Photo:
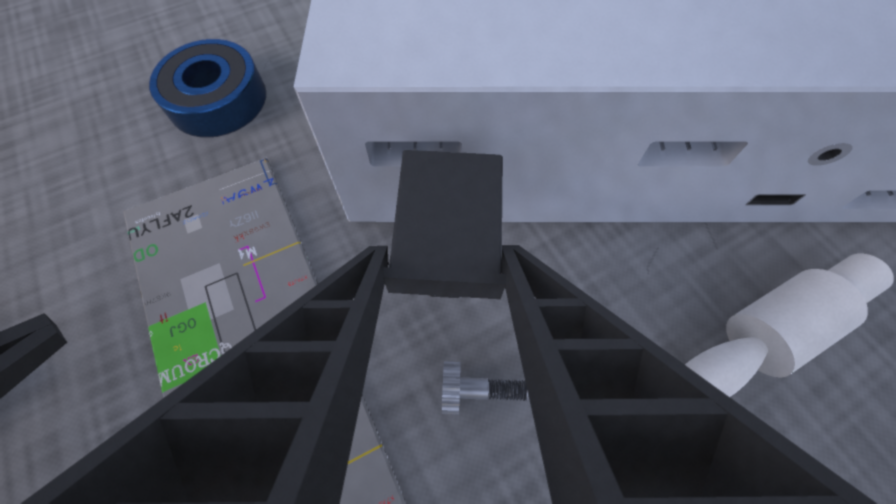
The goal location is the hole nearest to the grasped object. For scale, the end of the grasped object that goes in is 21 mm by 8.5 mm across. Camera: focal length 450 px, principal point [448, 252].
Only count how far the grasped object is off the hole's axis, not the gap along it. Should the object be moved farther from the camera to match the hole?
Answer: Yes
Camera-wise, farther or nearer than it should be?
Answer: Nearer
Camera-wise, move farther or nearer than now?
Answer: Farther
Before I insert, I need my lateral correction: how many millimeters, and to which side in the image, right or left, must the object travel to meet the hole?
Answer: 8.5 mm, left
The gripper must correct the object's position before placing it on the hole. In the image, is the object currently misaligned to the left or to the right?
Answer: To the right
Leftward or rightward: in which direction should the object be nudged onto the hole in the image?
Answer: Leftward
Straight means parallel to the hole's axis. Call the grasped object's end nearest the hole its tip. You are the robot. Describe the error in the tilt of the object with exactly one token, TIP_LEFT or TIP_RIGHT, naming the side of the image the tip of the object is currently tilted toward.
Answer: TIP_RIGHT
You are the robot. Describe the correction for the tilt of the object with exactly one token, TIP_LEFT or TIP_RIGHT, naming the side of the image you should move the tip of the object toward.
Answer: TIP_LEFT
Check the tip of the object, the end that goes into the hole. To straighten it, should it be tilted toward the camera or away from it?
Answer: Away from it
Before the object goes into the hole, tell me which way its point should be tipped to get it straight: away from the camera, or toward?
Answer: Away
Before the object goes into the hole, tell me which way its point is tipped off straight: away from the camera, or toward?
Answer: Toward
